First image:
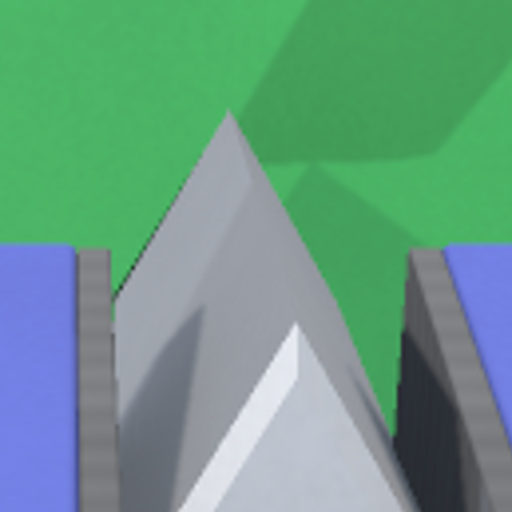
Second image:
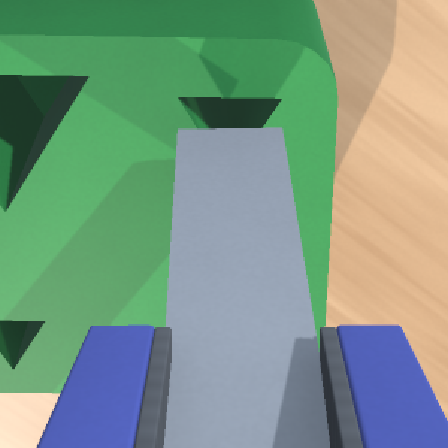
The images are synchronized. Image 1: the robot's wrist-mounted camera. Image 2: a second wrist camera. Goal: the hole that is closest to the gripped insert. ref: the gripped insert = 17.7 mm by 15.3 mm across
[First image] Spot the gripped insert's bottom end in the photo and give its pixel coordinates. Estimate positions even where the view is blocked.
(226,236)
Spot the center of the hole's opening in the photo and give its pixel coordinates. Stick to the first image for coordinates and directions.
(222,243)
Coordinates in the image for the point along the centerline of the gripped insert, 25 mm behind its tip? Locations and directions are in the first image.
(239,297)
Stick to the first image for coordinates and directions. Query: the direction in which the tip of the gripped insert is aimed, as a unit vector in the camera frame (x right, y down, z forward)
[0.03, -0.26, 0.96]
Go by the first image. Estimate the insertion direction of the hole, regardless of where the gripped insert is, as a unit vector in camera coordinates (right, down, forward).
[0.01, -0.28, 0.96]
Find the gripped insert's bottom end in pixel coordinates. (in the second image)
(229,151)
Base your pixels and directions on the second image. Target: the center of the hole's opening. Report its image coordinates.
(229,125)
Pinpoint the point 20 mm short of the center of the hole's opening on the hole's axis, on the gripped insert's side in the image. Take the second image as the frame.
(230,188)
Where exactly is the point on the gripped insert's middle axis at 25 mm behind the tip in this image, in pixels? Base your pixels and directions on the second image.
(234,244)
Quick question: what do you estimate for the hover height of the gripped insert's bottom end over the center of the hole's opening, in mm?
6.1 mm
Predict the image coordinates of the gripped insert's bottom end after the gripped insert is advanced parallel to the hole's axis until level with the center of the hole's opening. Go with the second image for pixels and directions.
(229,133)
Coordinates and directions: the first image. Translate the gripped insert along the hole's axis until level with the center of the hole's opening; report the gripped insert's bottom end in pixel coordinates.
(222,222)
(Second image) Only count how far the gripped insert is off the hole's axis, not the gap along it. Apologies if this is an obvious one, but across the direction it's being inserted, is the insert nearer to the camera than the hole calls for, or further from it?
further
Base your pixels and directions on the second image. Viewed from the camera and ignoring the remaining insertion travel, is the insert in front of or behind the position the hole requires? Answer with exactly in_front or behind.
behind
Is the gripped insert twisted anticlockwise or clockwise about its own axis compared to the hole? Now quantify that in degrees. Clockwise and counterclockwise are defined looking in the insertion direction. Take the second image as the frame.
Anticlockwise, 1°
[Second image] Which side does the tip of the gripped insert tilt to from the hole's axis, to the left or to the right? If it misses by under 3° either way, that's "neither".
neither
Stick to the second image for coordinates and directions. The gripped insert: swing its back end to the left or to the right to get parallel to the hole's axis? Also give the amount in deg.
Left, 1°
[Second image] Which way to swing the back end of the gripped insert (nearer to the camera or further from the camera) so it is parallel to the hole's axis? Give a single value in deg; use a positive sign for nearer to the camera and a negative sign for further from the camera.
1
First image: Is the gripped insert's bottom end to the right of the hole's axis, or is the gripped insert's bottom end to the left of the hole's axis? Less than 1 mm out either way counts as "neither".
neither
